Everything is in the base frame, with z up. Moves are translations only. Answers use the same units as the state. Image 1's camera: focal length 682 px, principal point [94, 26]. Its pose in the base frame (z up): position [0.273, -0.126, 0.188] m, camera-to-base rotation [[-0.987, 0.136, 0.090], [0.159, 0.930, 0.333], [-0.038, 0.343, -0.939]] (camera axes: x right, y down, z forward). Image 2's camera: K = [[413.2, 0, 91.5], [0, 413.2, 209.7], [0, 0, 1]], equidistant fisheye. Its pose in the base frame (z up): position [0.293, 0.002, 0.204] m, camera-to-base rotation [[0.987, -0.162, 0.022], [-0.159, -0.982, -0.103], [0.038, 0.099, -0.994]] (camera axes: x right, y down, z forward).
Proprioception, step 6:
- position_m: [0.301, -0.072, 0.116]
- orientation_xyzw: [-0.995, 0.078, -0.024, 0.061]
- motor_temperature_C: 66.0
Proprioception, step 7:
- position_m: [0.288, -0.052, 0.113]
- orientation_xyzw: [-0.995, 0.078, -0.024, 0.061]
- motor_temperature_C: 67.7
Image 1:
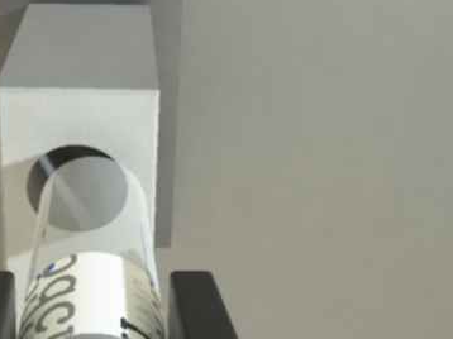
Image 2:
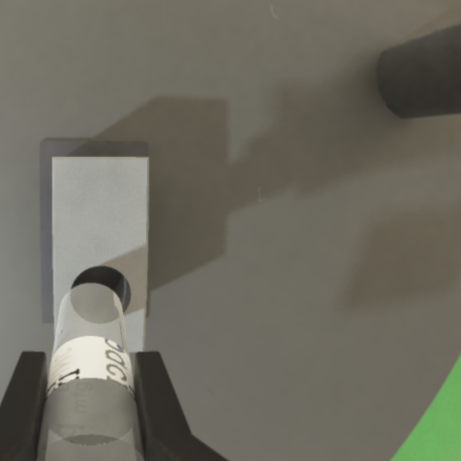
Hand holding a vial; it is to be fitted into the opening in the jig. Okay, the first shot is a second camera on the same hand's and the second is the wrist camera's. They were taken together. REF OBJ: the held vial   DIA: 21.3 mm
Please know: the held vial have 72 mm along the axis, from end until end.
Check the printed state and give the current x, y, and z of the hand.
[0.288, -0.052, 0.113]
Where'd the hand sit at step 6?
[0.301, -0.072, 0.116]
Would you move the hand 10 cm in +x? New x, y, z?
[0.388, -0.052, 0.113]
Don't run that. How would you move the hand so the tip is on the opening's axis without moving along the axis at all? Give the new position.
[0.292, -0.050, 0.113]
